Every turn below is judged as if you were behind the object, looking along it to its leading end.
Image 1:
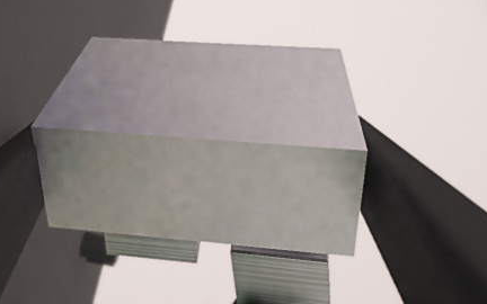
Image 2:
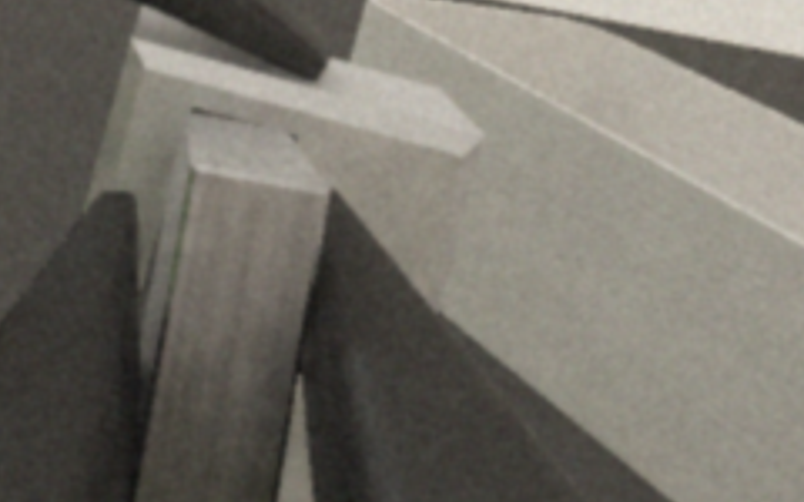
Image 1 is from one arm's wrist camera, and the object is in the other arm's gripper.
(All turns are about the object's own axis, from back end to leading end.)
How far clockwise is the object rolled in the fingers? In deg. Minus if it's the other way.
+11
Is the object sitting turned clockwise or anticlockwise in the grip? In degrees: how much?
Clockwise, 11°
